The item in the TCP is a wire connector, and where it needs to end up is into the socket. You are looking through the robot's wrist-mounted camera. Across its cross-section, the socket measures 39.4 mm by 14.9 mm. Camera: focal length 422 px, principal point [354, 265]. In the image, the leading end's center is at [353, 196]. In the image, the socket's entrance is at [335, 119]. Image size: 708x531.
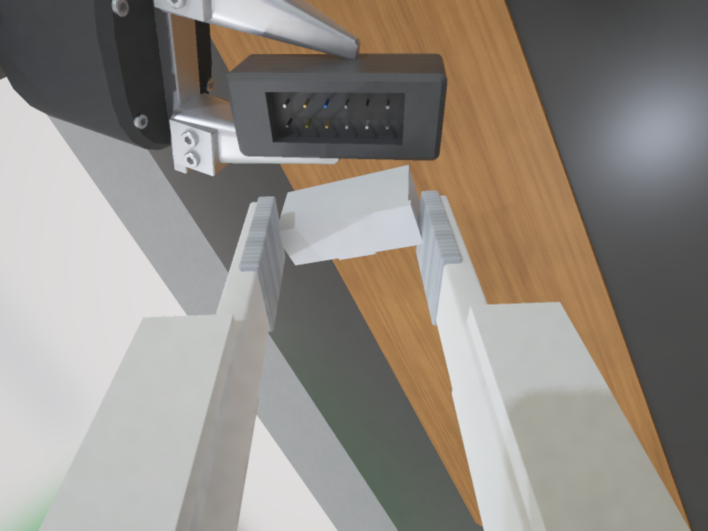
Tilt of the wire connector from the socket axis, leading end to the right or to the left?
left
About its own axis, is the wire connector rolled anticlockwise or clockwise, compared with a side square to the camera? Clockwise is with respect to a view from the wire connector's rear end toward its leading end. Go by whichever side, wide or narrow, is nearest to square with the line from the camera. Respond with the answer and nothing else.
anticlockwise
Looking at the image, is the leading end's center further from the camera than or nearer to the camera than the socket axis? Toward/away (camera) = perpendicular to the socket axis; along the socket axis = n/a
further
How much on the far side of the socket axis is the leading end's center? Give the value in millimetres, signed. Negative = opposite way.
+20.0
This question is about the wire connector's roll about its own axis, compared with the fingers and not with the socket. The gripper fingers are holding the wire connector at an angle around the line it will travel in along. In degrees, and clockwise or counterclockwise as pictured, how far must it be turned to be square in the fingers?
18 degrees, clockwise
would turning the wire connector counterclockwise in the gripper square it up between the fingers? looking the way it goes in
no
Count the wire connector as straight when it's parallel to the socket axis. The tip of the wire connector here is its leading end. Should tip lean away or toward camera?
away
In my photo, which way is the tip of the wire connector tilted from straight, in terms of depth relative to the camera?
Toward the camera
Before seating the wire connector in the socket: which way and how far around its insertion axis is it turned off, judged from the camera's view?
counterclockwise 17°
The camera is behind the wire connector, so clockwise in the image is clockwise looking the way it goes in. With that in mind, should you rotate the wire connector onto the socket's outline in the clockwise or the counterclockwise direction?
Rotate it in the clockwise direction.
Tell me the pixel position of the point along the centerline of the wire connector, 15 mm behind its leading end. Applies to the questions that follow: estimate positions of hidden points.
[348, 230]
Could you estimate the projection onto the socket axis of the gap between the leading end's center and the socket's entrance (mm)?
5.1 mm
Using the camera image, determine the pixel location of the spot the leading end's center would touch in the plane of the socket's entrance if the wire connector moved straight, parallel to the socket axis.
[355, 188]
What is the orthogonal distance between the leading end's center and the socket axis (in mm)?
23.1 mm
